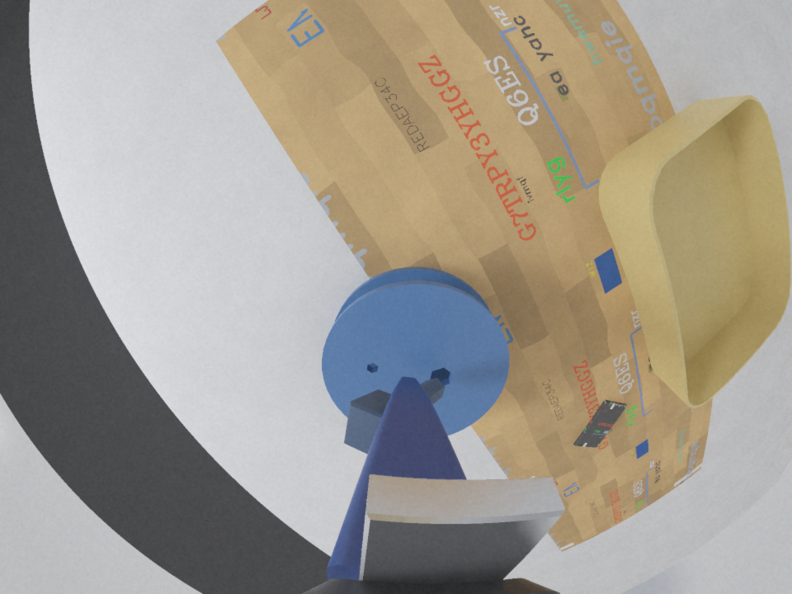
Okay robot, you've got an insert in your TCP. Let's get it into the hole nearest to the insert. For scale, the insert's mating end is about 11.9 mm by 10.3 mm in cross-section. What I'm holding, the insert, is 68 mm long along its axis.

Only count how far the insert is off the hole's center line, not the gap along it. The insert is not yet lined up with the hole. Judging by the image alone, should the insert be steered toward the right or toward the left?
Toward the right
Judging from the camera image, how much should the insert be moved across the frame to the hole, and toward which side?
4.4 mm toward the right
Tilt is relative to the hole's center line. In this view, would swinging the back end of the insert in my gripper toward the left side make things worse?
Yes
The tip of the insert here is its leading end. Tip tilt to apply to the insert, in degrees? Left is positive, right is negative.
+20°
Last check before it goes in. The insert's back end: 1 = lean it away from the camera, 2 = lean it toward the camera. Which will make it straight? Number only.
1
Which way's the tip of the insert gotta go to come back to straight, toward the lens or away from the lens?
Toward
